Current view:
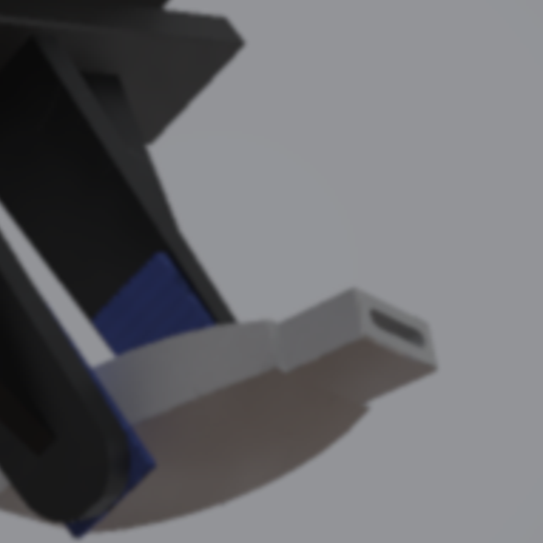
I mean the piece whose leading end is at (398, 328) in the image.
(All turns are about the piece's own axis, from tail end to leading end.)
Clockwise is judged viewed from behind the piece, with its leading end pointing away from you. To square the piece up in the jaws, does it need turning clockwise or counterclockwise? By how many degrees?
clockwise, 20 degrees
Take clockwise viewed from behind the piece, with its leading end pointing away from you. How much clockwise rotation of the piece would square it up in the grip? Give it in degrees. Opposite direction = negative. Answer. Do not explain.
20
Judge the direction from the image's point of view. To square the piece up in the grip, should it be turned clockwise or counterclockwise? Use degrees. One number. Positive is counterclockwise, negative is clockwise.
20
